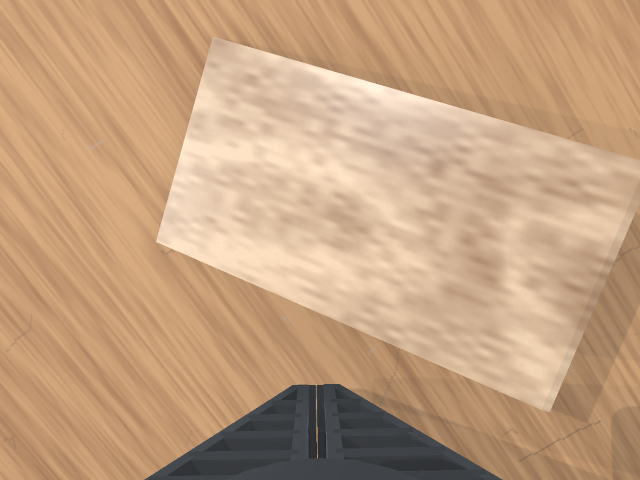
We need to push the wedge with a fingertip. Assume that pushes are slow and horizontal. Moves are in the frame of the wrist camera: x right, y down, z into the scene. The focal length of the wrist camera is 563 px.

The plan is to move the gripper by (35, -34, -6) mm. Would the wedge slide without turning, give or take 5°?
No

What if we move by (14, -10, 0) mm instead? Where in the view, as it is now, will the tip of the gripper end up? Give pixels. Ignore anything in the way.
(366, 364)

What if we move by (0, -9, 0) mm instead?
(316, 366)

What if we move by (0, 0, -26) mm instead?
(315, 427)
